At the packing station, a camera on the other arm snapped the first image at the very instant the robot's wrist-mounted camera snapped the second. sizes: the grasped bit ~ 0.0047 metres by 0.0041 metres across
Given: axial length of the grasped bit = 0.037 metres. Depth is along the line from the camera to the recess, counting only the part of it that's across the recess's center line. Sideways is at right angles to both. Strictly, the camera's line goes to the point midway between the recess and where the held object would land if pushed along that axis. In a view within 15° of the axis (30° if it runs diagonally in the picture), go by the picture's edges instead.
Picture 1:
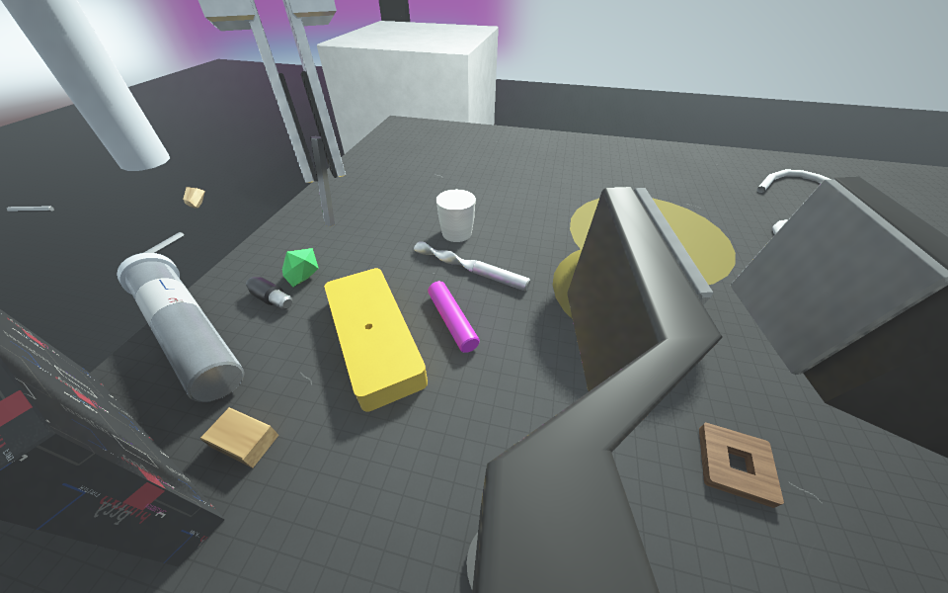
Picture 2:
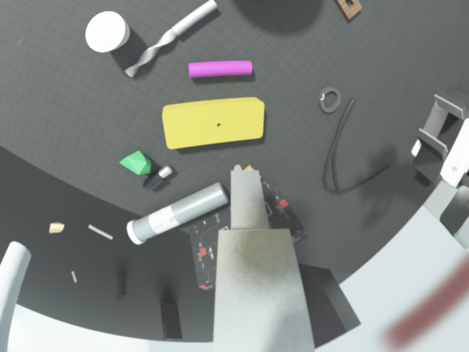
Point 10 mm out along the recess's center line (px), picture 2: (221, 129)
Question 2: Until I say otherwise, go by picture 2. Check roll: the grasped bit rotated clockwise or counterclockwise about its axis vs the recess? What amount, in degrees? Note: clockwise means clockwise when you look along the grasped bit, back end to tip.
Hard to tell from this view: somewhere between 32° clockwise and 5° counterclockwise. A closer look or another angle would help.
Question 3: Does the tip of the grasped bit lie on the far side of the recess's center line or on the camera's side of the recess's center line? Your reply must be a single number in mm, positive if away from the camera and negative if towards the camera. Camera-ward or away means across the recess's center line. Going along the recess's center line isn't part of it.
2
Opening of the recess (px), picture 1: (368, 326)
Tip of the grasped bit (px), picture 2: (237, 167)
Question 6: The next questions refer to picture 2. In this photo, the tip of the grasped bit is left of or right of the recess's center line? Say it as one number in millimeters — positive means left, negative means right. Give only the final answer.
3
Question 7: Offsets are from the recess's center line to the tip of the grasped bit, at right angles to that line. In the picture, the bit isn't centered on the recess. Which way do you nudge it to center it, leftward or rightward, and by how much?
Rightward, 3 mm
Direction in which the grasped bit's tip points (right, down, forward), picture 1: [-0.11, 0.79, 0.60]
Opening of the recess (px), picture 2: (219, 125)
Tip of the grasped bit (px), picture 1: (329, 224)
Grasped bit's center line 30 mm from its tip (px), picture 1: (319, 155)
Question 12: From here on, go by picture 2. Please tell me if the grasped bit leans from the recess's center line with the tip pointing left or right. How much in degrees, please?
Unclear from this view: somewhere between 32° left and 11° right. A closer look or another angle would help.
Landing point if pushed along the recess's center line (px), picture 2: (217, 128)
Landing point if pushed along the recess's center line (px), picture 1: (363, 325)
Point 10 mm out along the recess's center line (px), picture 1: (365, 315)
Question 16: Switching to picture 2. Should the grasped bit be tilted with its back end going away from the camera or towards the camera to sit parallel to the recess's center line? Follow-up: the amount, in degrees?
Hard to tell from this view: somewhere between 23° towards and 20° away. I'd look again from closer, or from another side.
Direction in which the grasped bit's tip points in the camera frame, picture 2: [-0.16, -0.43, 0.89]
